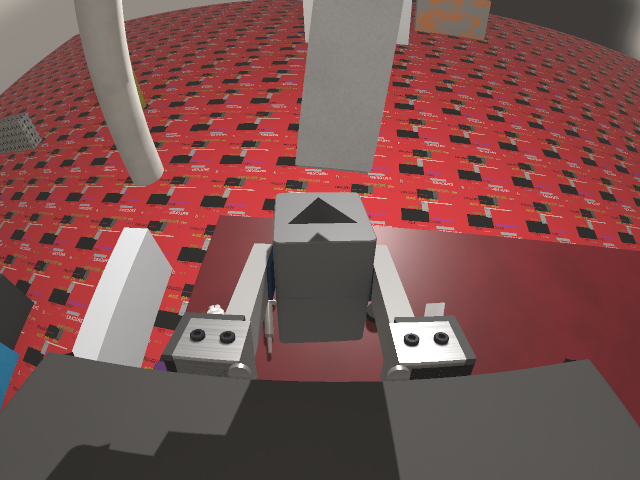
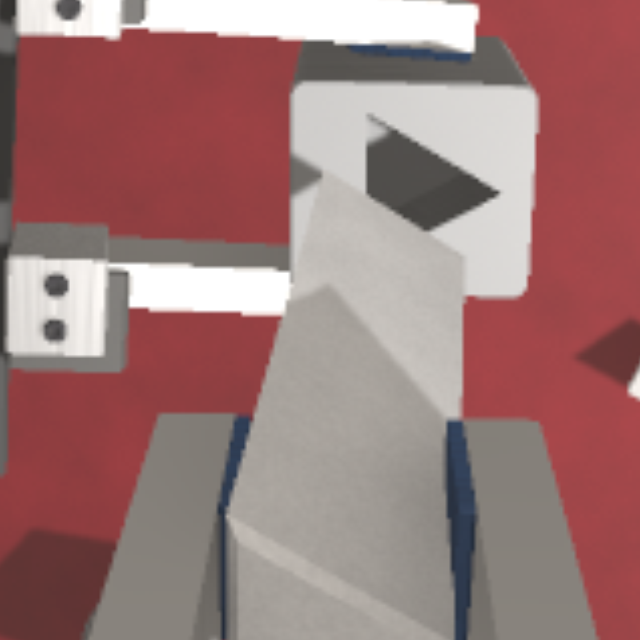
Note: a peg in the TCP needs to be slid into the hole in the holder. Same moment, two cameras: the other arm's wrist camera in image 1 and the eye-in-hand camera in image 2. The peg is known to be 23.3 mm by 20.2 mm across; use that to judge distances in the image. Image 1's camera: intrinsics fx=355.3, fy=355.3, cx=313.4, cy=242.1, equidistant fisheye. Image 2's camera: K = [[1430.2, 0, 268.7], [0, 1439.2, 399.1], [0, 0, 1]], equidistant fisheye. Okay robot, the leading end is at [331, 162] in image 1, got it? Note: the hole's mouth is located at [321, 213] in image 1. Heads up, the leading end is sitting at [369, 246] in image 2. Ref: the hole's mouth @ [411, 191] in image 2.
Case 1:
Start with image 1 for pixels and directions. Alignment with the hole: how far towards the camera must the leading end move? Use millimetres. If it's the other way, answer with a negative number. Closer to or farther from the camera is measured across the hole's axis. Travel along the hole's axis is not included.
-6
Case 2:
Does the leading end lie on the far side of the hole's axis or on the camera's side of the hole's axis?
camera's side
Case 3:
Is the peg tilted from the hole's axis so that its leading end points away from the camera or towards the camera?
away
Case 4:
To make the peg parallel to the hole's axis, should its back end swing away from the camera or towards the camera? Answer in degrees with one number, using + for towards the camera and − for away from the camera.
-4
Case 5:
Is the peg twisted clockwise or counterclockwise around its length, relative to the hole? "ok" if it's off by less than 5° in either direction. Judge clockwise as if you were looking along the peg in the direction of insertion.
ok
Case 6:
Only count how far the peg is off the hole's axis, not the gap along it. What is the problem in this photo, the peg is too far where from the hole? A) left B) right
B
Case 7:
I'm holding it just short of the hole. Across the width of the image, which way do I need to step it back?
To the left.
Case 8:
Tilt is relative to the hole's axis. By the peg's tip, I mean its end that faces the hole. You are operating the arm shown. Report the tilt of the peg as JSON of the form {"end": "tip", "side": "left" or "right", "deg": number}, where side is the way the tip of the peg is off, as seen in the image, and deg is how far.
{"end": "tip", "side": "left", "deg": 6}
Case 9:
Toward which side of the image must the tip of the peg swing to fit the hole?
Right
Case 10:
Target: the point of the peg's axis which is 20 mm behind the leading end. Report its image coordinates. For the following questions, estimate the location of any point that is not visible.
[340, 102]
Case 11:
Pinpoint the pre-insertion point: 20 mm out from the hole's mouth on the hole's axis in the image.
[322, 162]
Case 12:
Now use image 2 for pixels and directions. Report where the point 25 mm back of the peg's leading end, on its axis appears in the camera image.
[356, 323]
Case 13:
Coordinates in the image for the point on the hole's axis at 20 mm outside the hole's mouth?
[417, 228]
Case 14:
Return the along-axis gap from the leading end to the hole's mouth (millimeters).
22
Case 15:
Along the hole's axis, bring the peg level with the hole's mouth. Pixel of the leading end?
[368, 203]
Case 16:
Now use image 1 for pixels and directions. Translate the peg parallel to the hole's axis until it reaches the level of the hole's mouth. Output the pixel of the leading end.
[328, 222]
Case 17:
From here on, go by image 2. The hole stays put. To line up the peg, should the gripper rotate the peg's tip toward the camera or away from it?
Rotate the tip 5° away from the camera.
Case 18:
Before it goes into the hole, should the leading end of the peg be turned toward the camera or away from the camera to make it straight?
away
